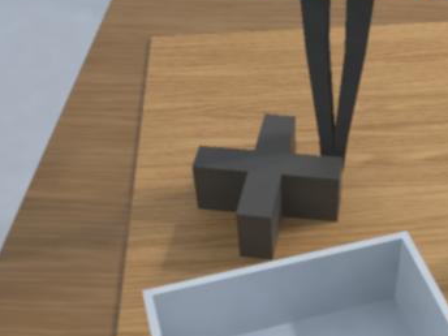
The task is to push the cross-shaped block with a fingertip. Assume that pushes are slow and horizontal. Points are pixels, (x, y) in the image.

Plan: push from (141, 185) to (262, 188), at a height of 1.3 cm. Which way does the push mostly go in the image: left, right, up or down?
right

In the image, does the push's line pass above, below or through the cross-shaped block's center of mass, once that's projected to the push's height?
Through it

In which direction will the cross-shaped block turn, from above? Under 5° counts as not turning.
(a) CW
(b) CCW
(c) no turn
c
